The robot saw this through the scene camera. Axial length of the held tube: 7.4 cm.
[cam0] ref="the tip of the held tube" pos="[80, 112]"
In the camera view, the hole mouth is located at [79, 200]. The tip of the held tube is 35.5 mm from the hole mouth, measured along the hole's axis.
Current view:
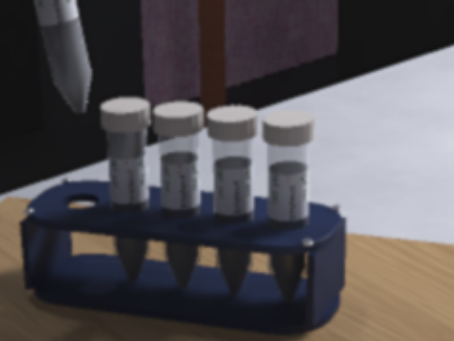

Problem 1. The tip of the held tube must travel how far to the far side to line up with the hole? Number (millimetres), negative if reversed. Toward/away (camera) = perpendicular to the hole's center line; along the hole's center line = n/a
-4
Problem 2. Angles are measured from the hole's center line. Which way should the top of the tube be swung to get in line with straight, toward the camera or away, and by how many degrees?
Toward the camera, 6°
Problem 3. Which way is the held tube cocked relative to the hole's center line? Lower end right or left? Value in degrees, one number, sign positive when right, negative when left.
+9
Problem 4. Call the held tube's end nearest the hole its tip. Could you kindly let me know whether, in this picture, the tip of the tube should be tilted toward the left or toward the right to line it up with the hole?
The tip should be tilted toward the left.
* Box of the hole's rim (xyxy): [60, 193, 99, 207]
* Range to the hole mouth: 67.7 cm
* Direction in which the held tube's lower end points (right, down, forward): [0.23, 0.89, 0.39]
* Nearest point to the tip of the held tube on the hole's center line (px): [74, 115]
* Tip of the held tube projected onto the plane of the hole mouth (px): [85, 196]
